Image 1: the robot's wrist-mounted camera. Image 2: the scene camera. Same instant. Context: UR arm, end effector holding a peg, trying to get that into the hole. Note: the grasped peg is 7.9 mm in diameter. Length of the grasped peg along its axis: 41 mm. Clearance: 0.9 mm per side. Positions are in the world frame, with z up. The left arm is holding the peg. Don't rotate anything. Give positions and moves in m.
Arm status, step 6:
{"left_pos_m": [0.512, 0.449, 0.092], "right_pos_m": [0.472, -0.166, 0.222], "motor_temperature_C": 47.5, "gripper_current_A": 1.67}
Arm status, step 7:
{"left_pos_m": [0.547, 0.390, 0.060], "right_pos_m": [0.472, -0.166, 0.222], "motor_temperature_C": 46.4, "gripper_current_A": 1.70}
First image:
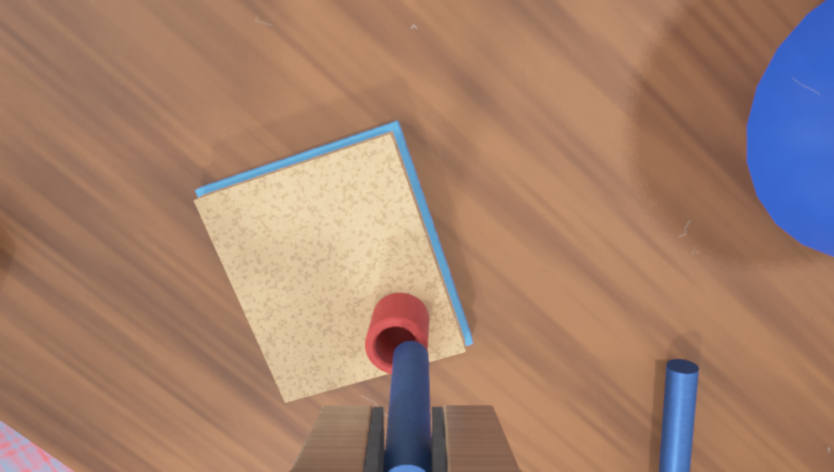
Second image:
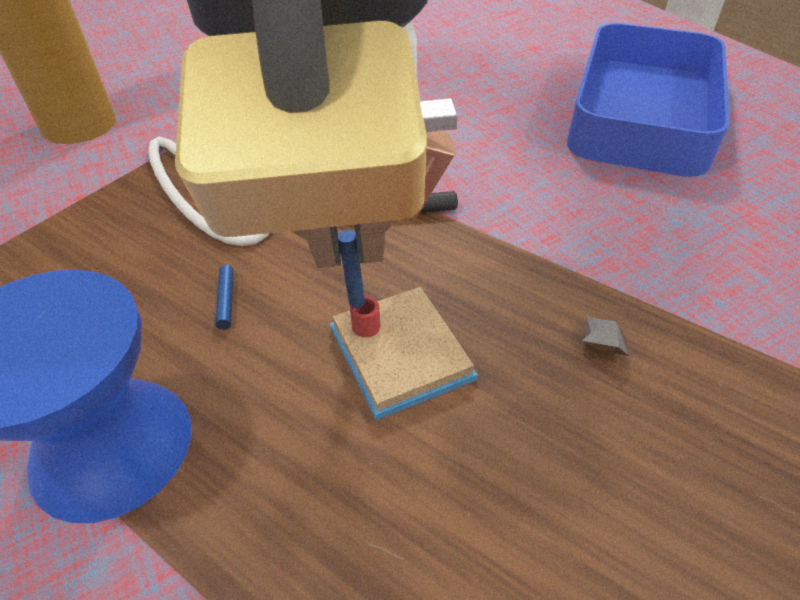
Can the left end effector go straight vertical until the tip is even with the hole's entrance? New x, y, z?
[0.547, 0.390, 0.058]

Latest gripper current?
1.70 A

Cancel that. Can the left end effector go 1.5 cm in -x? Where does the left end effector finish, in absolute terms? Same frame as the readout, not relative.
[0.532, 0.390, 0.060]
